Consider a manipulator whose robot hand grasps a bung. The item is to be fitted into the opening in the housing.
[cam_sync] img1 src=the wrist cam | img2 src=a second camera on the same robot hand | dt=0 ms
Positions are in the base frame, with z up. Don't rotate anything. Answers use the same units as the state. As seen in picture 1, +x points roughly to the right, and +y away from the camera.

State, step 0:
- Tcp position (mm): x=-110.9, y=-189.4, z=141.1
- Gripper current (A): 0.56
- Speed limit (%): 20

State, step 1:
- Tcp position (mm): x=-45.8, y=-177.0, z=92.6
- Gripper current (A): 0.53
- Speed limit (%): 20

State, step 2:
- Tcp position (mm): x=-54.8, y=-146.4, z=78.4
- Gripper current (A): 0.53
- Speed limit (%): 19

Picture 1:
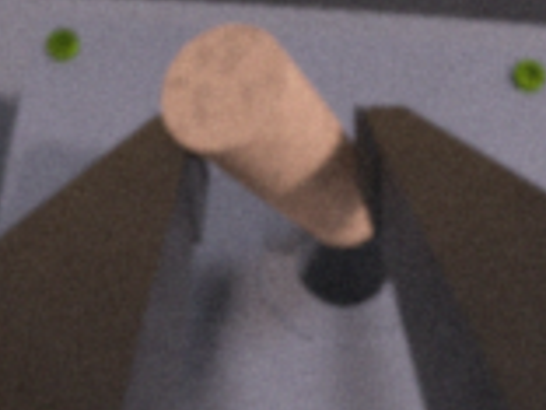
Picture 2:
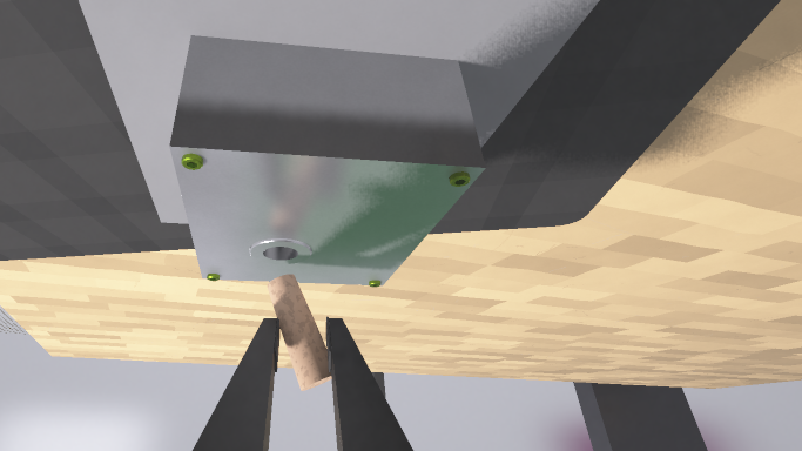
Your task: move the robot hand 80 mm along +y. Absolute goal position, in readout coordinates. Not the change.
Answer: x=-54.8, y=-66.4, z=78.4
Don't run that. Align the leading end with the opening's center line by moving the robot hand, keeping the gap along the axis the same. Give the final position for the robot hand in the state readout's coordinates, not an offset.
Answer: x=-53.7, y=-151.6, z=78.4
